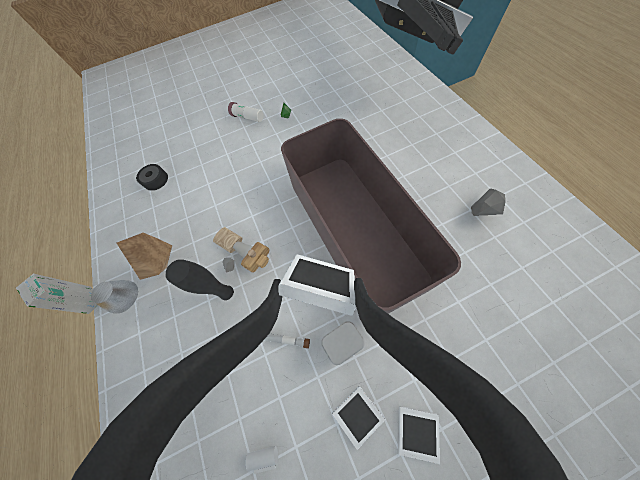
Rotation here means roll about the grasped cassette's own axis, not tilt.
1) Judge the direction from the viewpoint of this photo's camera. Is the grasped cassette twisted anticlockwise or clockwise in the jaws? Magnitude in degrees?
clockwise, 15°

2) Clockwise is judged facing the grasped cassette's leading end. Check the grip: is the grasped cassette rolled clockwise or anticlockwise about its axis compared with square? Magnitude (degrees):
anticlockwise, 15°

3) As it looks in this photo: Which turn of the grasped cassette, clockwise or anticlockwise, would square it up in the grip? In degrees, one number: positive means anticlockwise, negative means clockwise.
15

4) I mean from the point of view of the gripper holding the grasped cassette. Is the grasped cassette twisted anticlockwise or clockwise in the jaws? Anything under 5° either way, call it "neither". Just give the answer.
clockwise
